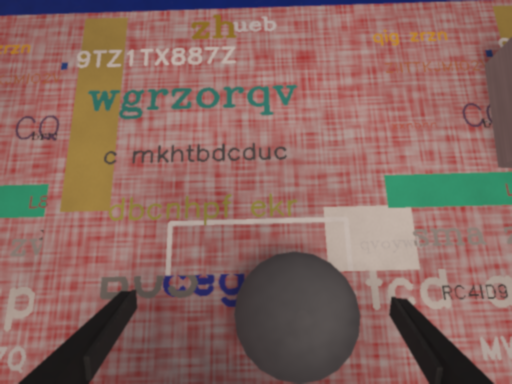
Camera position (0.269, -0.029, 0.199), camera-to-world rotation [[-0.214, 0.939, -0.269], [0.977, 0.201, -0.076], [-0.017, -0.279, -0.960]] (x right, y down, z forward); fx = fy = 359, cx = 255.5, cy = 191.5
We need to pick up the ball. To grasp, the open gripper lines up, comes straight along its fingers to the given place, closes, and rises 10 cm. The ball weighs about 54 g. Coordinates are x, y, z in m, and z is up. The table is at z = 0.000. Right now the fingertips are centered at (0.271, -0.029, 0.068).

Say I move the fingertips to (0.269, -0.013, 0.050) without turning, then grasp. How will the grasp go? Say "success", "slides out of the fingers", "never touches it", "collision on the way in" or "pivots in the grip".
slides out of the fingers

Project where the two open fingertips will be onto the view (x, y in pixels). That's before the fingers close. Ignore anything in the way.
(192, 301) and (415, 307)

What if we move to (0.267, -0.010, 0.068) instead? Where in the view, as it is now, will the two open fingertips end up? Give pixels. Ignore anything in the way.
(192, 297) and (445, 304)

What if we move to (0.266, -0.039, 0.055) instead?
(127, 279) and (353, 285)
